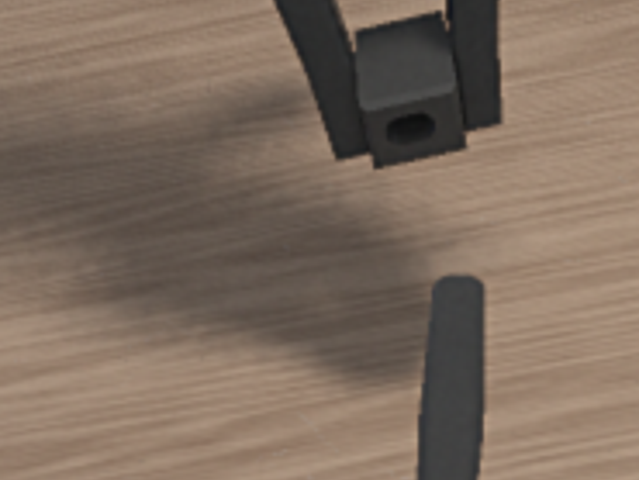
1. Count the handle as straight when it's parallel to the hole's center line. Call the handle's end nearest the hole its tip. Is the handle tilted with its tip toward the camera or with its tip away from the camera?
It's tilted 13° with its tip away from the camera.
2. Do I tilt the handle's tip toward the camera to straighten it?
Yes.
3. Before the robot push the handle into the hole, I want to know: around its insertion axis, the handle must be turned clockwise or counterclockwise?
Counterclockwise
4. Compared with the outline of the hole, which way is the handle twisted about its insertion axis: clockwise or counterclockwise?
It's twisted clockwise.
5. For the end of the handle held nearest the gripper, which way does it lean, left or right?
left
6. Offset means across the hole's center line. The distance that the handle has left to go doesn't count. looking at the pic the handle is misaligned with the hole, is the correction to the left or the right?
to the left
